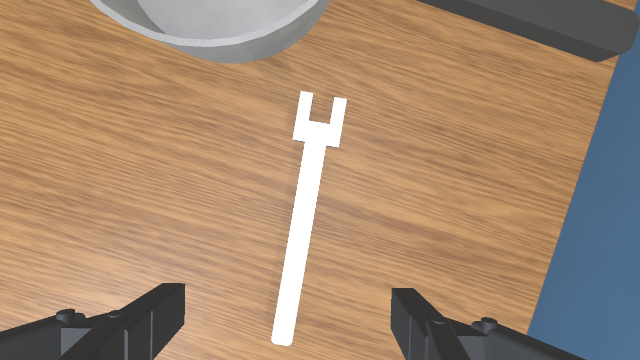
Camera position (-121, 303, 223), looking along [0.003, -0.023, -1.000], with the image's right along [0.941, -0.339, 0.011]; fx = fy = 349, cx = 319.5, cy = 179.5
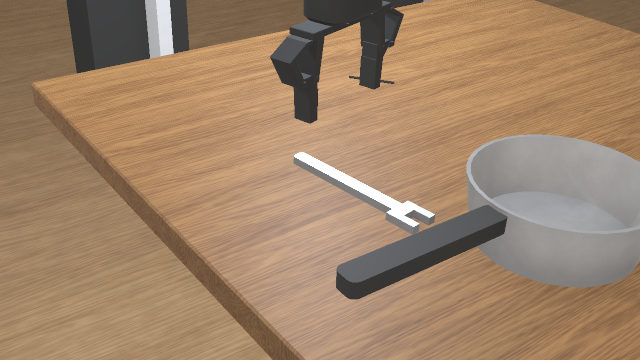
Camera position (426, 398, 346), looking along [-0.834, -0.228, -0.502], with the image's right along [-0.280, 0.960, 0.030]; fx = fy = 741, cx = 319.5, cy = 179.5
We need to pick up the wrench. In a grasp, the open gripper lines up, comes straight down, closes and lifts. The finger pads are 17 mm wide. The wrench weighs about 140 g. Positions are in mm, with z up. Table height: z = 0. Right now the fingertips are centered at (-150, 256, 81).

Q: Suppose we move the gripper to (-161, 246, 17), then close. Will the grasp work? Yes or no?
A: No

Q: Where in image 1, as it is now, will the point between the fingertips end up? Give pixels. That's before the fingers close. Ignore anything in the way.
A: (285, 285)

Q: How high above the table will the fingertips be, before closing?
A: 17 mm
